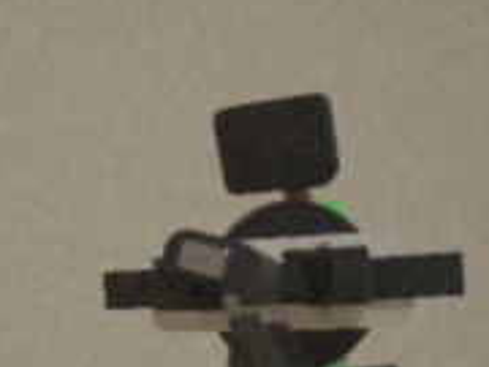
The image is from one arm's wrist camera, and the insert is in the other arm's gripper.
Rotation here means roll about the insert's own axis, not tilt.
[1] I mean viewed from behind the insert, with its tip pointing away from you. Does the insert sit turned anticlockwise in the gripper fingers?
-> Yes
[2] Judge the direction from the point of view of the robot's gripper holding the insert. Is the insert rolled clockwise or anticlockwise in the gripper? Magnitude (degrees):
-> Anticlockwise, 17°
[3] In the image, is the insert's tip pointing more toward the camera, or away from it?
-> Toward
